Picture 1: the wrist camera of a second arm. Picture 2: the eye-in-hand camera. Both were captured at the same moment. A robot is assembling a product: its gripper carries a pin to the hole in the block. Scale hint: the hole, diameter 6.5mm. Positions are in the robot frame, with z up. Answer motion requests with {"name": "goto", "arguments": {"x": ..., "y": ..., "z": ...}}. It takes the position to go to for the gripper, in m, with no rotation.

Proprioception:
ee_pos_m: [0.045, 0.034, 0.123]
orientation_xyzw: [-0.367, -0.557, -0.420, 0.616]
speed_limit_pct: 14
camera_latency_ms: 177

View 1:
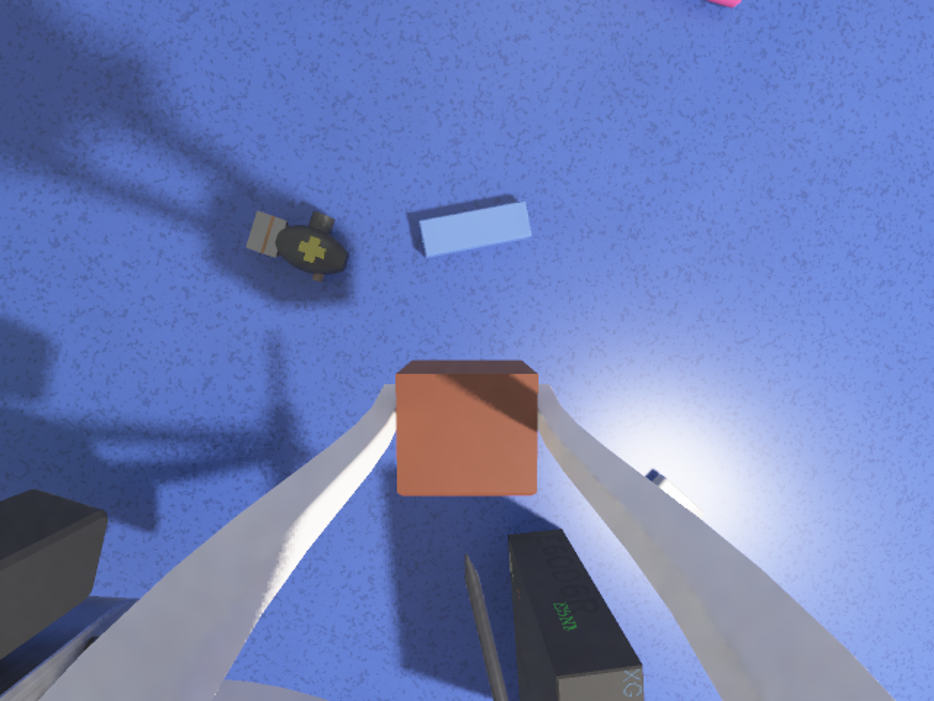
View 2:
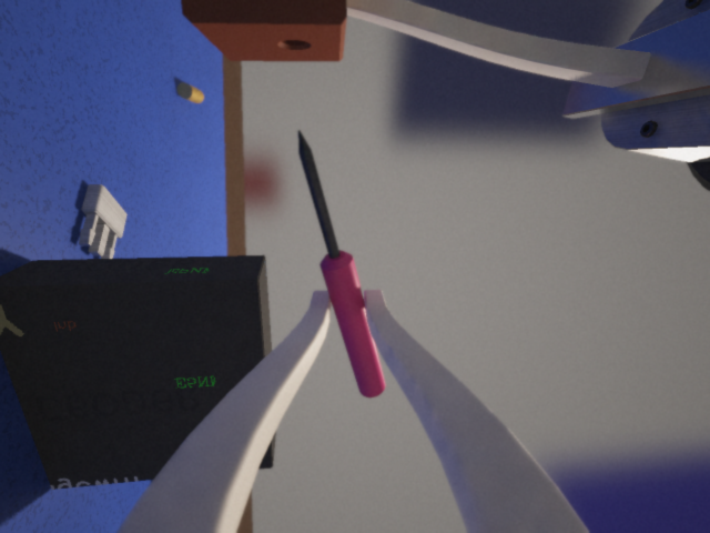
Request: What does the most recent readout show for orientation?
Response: [-0.367, -0.557, -0.420, 0.616]

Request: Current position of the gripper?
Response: [0.045, 0.034, 0.123]
